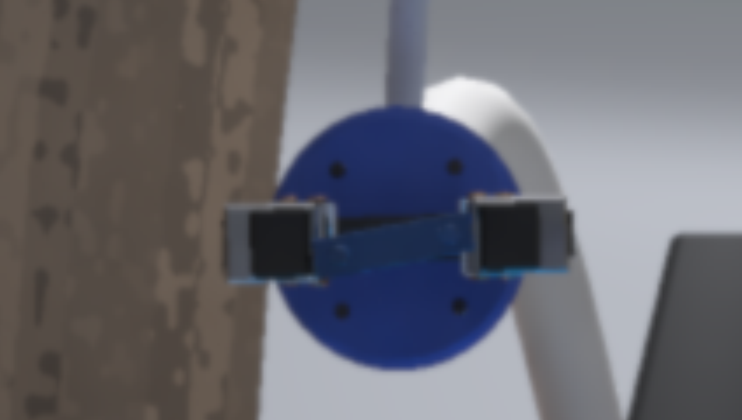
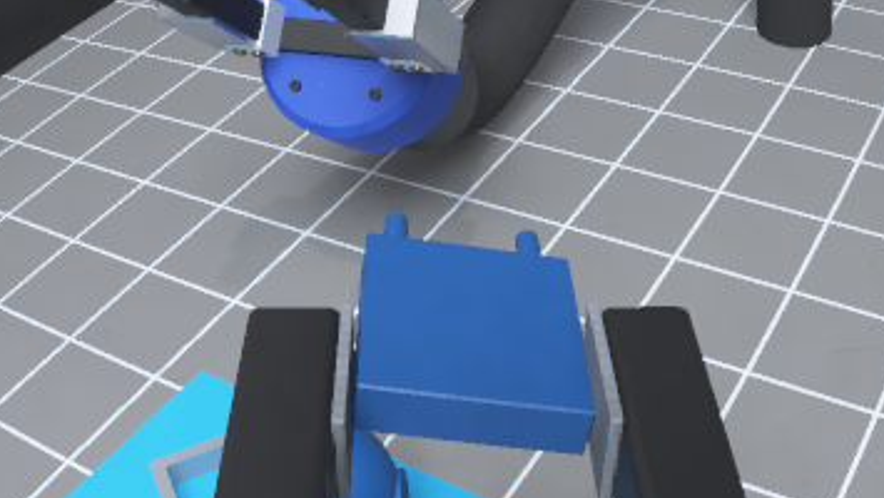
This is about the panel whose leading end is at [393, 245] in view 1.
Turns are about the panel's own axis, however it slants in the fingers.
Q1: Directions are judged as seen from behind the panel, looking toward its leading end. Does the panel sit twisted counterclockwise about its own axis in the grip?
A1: no
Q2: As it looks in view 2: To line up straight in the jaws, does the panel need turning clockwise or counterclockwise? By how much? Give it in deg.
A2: counterclockwise, 9 degrees
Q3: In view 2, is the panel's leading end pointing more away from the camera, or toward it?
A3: away
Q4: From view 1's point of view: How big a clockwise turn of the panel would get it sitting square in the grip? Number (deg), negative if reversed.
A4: +9
